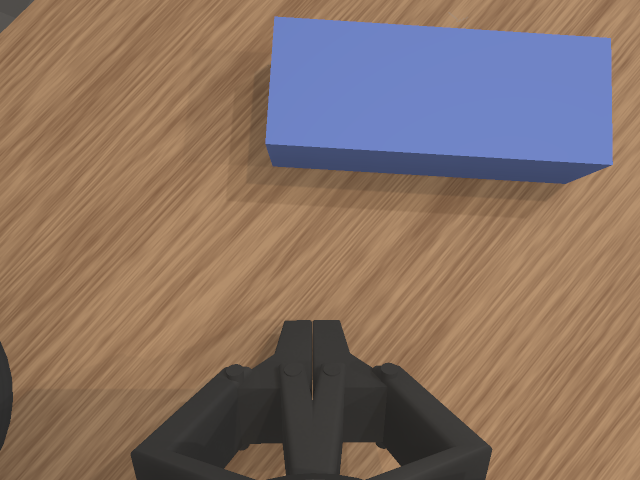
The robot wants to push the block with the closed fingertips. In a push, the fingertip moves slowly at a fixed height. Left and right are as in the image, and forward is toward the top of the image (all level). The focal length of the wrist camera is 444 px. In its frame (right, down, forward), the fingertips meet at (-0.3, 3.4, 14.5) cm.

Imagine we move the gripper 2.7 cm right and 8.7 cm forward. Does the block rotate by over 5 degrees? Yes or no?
Yes
